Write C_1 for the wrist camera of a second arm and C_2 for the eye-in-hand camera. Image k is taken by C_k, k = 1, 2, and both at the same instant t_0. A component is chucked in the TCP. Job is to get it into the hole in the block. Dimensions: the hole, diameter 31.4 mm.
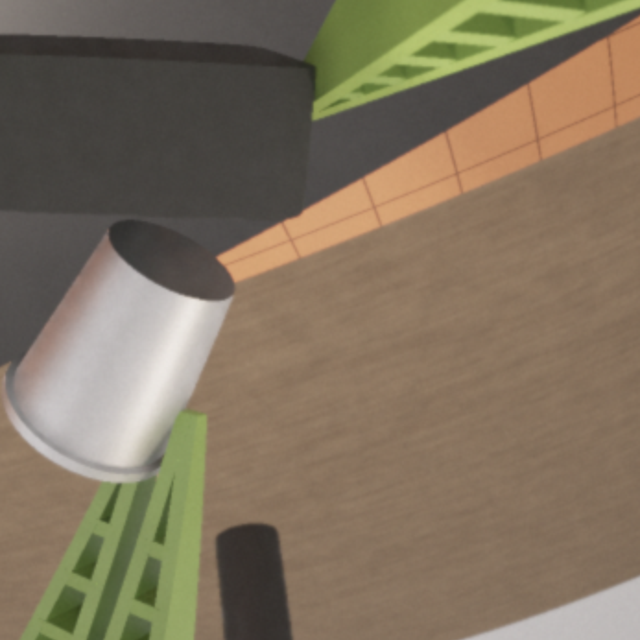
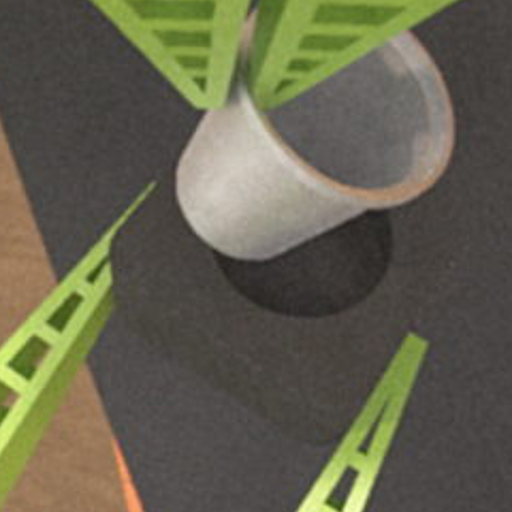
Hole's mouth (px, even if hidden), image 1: x=115, y=176
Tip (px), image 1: x=172, y=258
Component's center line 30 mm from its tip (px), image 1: x=97, y=398
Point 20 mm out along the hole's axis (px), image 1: x=109, y=292
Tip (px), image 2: x=241, y=193
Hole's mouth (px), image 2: x=302, y=233
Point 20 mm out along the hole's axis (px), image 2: x=317, y=170
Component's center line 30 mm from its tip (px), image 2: x=337, y=101
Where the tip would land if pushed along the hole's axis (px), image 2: x=237, y=229
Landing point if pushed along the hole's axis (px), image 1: x=178, y=186
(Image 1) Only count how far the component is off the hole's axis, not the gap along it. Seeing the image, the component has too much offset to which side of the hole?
The right
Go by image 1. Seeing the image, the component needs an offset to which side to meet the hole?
The left
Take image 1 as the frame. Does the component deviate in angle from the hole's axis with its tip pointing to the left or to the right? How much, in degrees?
Right, 21 deg
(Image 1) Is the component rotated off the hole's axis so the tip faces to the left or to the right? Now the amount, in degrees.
Right, 21 deg
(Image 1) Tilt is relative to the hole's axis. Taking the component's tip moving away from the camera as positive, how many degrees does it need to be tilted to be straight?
8°
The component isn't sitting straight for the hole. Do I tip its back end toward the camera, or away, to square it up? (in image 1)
Toward
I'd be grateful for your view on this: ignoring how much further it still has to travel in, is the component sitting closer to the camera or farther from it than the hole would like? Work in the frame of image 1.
closer
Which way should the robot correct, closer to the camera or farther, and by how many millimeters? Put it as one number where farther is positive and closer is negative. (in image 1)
+5 mm
